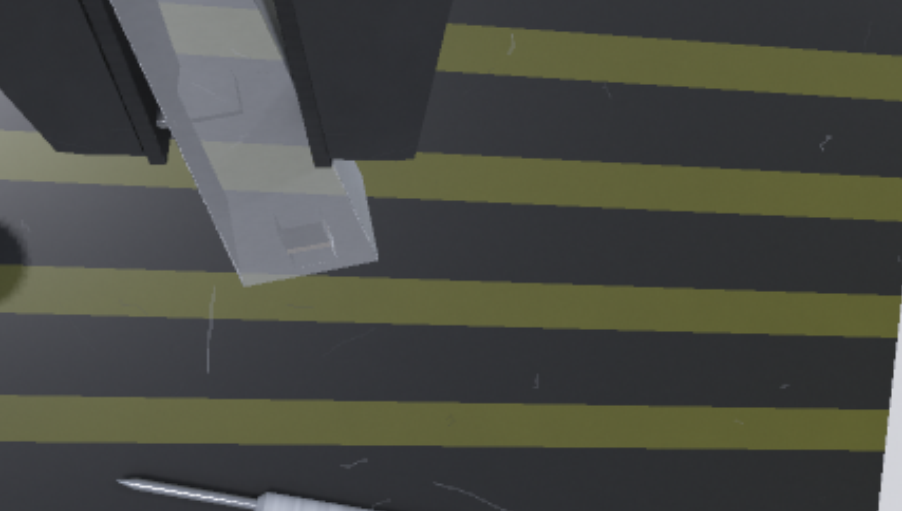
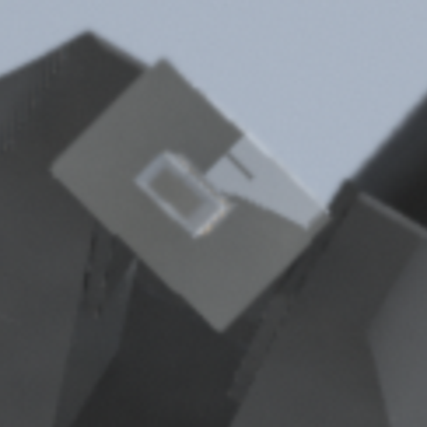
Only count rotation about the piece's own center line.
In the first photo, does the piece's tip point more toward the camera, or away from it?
away
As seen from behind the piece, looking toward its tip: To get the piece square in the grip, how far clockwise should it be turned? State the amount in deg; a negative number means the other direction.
13
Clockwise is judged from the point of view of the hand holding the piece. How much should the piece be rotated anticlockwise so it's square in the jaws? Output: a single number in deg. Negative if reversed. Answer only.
-13
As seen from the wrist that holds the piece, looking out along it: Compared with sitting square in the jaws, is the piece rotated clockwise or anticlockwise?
anticlockwise
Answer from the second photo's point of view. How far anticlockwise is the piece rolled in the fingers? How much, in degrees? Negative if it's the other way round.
-13
